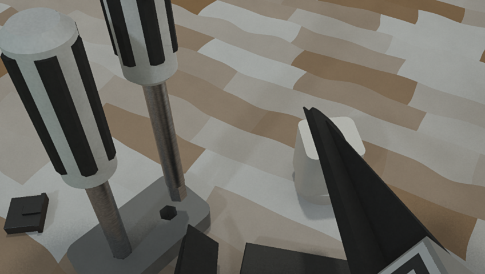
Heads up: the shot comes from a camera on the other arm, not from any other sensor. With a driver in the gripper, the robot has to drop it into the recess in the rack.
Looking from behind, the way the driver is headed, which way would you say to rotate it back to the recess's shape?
Clockwise.
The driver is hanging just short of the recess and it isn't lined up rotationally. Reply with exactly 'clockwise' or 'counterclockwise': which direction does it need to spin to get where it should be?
clockwise
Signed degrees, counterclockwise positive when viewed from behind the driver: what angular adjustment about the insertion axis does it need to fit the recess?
-7
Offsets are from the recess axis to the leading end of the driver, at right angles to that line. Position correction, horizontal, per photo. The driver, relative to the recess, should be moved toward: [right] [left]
Left
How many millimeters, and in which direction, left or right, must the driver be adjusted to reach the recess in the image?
6 mm, left
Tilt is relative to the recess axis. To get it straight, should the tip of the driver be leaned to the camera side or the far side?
Lean it 5° to the far side.
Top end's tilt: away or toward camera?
away
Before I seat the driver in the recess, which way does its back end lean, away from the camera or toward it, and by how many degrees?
Away from the camera, by 5 degrees.
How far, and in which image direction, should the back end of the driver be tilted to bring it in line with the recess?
2° to the right
